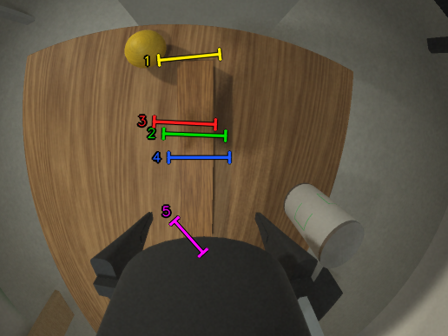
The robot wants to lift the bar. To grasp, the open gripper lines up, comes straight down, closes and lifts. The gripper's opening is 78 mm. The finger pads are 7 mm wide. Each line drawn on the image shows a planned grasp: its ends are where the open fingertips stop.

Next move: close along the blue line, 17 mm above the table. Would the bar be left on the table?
No.
